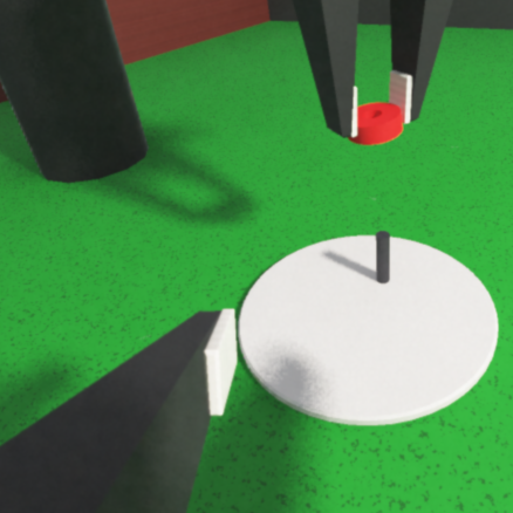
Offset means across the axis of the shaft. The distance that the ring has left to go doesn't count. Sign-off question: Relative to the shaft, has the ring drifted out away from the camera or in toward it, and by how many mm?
Out away from the camera, 3.2 mm
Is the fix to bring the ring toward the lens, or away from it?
Toward the lens, 3.2 mm.
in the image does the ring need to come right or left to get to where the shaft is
right
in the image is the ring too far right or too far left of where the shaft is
too far left
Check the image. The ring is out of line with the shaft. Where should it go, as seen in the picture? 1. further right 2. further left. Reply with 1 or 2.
1
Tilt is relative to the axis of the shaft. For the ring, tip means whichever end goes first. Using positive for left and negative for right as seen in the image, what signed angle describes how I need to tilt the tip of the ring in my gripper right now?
6°
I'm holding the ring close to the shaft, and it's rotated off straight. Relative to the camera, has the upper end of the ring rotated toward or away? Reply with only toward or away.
toward
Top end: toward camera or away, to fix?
away
